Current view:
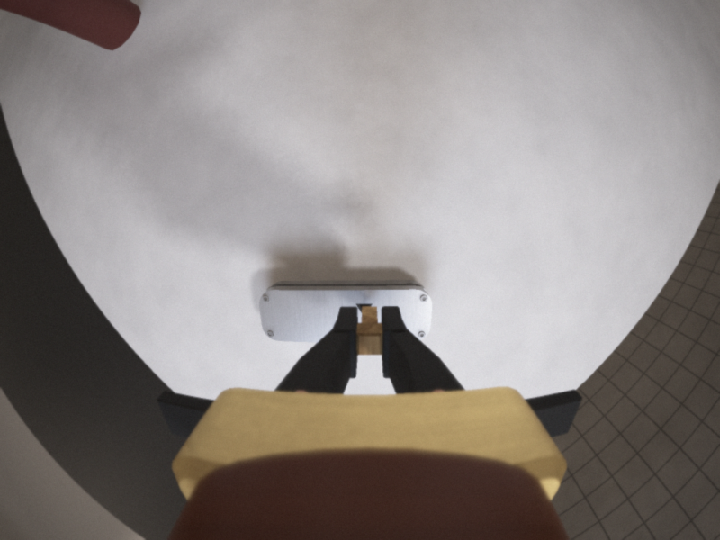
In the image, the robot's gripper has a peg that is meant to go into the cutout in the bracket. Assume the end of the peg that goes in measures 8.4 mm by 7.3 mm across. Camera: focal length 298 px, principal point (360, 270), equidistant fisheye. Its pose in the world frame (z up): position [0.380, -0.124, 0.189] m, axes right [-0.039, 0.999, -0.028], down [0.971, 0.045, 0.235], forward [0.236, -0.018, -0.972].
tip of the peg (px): (369, 310)
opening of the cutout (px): (364, 308)
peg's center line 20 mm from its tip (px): (369, 324)
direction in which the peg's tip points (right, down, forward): [0.03, -0.24, 0.97]
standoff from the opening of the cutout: 7.8 mm
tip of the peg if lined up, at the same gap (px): (364, 313)
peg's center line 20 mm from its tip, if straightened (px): (369, 324)
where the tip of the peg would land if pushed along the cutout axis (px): (369, 305)

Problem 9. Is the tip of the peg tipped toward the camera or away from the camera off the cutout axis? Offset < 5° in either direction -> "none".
none

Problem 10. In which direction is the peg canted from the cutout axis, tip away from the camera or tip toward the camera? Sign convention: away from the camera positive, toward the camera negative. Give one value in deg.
0

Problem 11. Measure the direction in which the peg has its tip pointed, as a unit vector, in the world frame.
[0.00, 0.00, -1.00]

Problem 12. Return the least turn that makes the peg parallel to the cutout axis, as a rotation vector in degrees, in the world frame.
[0, 0, 0]

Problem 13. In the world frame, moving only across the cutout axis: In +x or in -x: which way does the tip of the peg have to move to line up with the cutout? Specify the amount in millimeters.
1.7 mm +x

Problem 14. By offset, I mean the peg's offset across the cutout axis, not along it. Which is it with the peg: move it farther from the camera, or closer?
Move it farther from the camera, 1.6 mm.

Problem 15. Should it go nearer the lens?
No

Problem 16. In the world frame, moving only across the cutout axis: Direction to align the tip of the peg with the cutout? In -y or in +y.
-y
